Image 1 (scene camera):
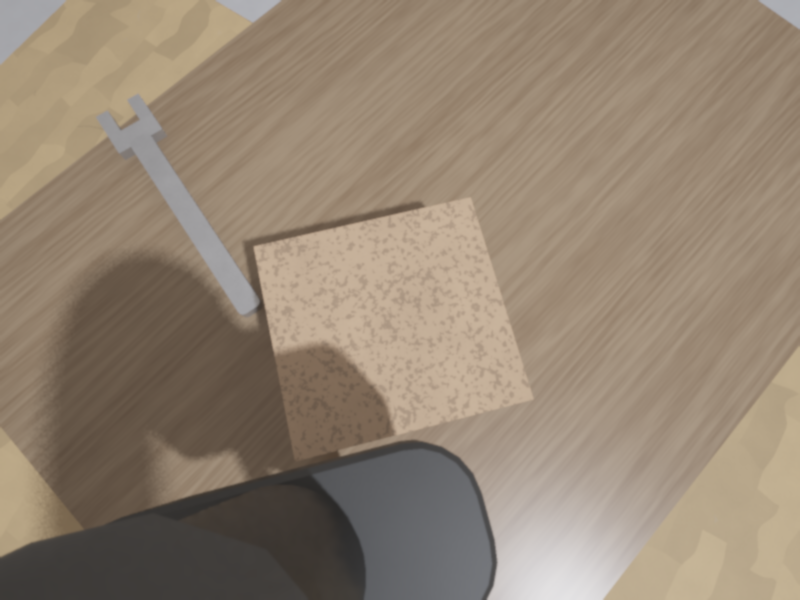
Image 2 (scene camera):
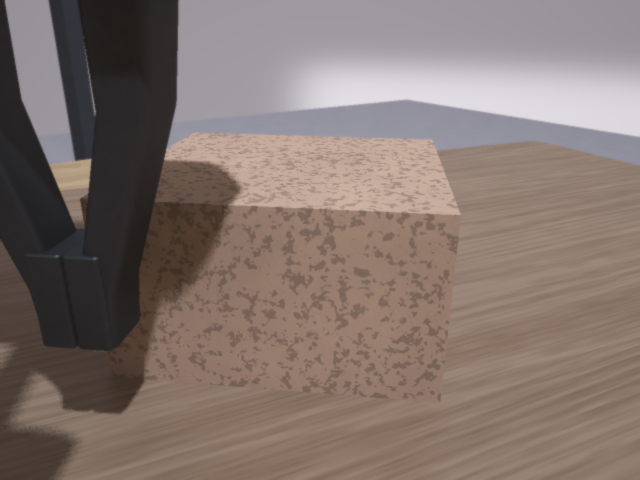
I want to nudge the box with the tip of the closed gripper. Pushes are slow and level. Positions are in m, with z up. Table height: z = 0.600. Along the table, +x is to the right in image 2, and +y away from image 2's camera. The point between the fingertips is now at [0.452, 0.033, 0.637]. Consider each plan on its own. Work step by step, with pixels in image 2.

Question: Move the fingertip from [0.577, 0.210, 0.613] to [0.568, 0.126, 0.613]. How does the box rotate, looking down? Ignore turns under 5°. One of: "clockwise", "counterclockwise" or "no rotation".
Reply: Center of mass: [293, 241]
Path: [409, 213] to [416, 271]
Looking along the push, its line passes 0.056 m left of the center of mass.
Pushing on the left turns it clockwise.
Answer: clockwise

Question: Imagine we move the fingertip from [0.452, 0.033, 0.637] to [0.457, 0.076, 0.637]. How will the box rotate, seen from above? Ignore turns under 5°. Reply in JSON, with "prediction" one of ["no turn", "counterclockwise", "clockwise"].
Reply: Center of mass: [293, 241]
Path: [94, 330] to [151, 270]
Looking along the push, its line passes 0.048 m left of the center of mass.
Pushing on the left turns it clockwise.
Answer: {"prediction": "clockwise"}
